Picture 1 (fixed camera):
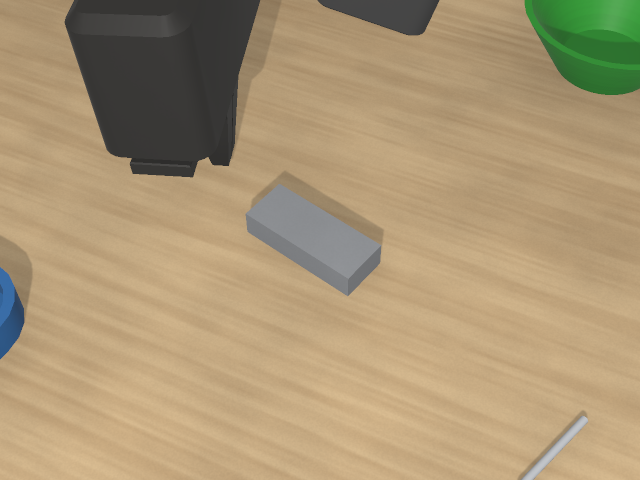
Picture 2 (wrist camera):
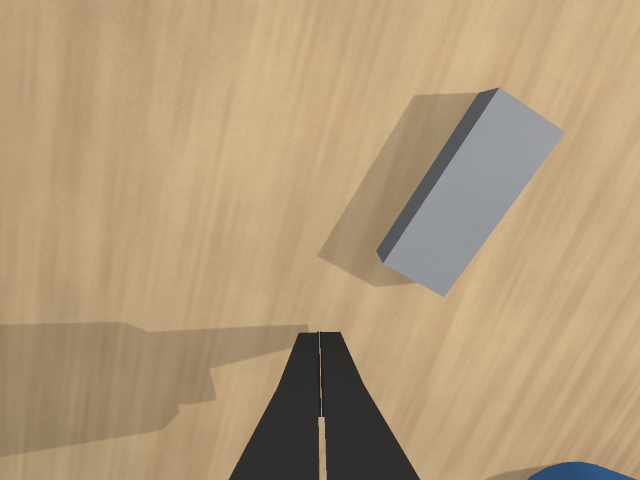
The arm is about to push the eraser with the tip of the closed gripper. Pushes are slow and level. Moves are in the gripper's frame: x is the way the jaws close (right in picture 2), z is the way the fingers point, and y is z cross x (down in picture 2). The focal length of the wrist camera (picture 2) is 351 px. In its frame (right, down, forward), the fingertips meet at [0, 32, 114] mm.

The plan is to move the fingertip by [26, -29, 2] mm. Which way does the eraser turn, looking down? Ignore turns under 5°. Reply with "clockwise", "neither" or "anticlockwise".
neither
